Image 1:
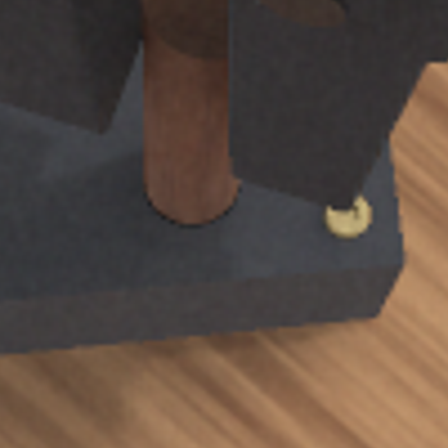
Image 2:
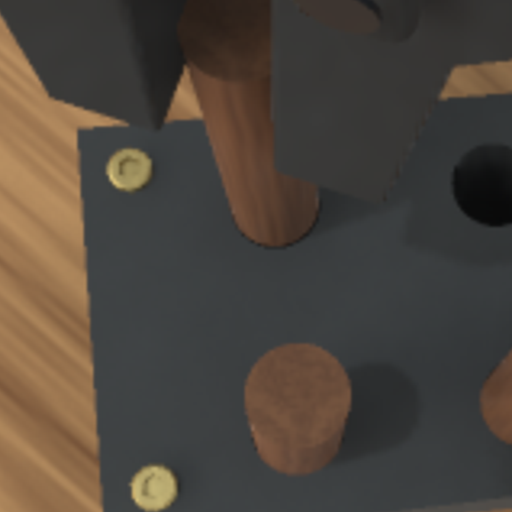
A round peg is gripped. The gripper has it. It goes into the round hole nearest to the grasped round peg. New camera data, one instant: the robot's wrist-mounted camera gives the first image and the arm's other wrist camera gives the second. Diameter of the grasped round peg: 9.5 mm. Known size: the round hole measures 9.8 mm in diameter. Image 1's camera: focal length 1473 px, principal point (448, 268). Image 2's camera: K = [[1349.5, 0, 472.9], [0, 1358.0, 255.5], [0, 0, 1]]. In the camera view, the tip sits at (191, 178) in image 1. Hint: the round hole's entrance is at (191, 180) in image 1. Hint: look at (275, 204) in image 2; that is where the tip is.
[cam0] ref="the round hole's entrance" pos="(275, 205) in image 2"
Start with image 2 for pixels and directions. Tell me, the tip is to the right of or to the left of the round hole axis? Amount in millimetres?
0.0 mm

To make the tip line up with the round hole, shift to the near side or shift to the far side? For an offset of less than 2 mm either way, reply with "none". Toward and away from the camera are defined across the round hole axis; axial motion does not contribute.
none

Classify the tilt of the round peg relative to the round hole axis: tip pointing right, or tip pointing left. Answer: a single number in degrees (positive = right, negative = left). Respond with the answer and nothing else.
2

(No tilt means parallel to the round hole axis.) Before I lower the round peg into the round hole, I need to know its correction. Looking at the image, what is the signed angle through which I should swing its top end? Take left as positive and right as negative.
-2°

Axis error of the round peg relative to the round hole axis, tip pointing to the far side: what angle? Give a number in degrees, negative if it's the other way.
-1

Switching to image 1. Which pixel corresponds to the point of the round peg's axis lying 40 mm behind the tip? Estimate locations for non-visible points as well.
(206, 32)

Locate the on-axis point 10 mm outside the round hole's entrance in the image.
(190, 149)

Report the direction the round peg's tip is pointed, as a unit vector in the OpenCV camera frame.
[-0.19, 0.22, 0.96]

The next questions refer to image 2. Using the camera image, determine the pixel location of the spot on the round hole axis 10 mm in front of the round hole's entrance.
(273, 178)

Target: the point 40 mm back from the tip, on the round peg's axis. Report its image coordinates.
(246, 60)

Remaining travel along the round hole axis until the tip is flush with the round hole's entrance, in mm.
0.4 mm

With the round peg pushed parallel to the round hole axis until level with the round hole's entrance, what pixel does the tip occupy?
(275, 205)

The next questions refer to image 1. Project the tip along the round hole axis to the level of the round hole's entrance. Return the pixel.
(191, 179)

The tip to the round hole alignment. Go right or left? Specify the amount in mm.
0.0 mm
